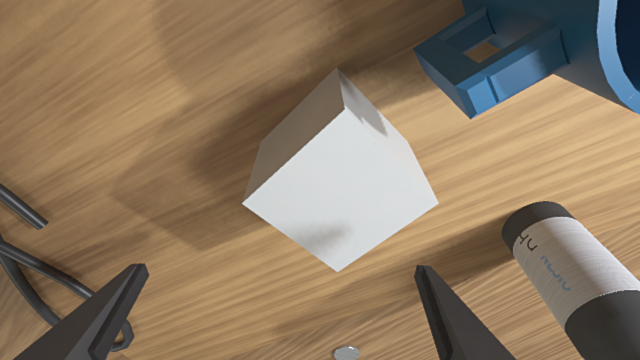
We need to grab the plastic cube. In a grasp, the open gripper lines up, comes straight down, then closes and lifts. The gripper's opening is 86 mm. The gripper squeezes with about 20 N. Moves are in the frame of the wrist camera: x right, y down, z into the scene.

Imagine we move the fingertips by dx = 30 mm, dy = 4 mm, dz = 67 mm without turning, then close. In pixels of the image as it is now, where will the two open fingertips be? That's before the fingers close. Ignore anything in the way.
(270, 243) and (436, 244)

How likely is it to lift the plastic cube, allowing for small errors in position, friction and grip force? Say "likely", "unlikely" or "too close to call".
unlikely

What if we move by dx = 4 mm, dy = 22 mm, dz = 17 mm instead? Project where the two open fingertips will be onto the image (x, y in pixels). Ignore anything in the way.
(181, 317) and (413, 318)

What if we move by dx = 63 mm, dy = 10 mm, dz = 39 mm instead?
(337, 269) and (533, 270)

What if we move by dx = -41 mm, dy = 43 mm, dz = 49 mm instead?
(112, 334) and (297, 334)

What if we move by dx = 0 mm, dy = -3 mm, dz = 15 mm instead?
(169, 250) and (403, 252)

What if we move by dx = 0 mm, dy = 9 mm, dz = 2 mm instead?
(151, 295) and (413, 296)

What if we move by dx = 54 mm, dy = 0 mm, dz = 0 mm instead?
(316, 268) and (581, 270)

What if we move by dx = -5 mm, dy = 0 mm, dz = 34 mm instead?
(177, 247) and (381, 248)

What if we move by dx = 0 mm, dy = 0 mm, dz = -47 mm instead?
(16, 336) and (486, 337)
